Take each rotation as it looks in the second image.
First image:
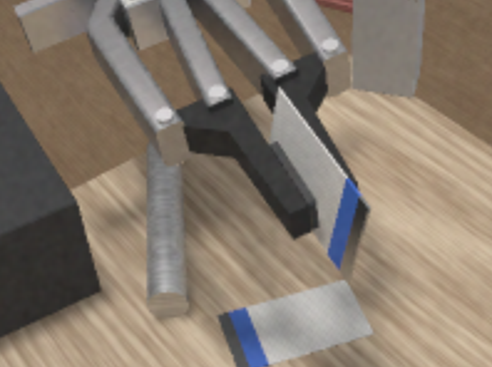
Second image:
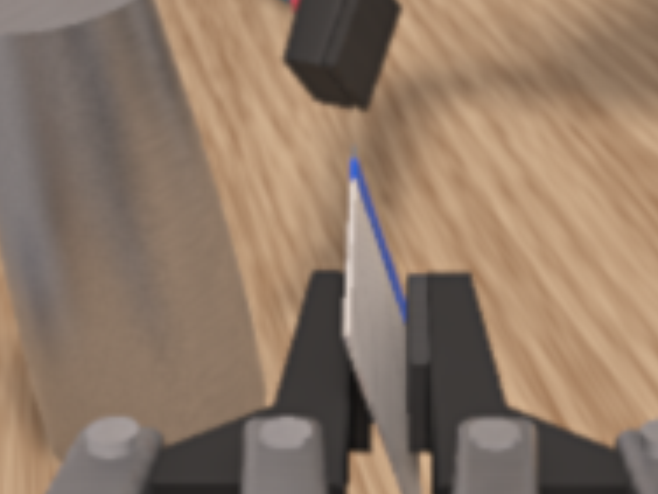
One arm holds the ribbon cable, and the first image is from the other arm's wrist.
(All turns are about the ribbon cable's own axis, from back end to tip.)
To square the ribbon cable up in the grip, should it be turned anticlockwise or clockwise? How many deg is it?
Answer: Clockwise, 17°
